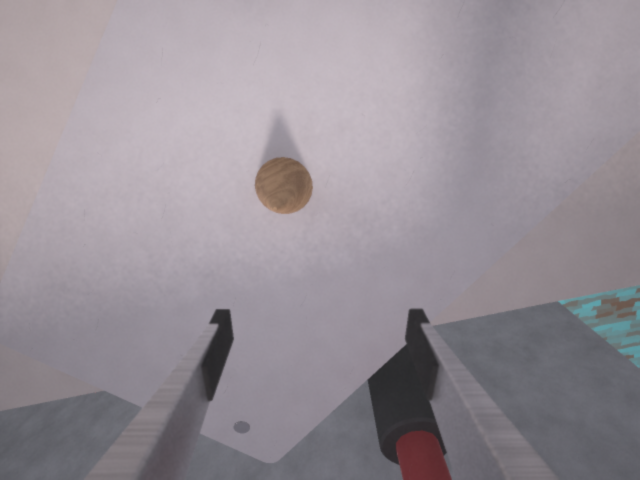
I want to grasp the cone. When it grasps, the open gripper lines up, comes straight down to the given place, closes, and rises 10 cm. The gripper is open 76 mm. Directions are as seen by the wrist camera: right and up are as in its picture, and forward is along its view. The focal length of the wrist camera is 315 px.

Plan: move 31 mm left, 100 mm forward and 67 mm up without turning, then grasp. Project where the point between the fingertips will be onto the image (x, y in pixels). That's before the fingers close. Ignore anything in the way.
(278, 200)

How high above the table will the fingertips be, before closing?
42 mm

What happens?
It's held firmly, and lifts cleanly.

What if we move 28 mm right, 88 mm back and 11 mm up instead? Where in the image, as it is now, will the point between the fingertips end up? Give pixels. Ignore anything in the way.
(497, 403)

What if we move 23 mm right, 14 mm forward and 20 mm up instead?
(366, 274)

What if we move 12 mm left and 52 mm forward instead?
(300, 301)

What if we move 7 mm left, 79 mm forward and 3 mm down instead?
(308, 298)
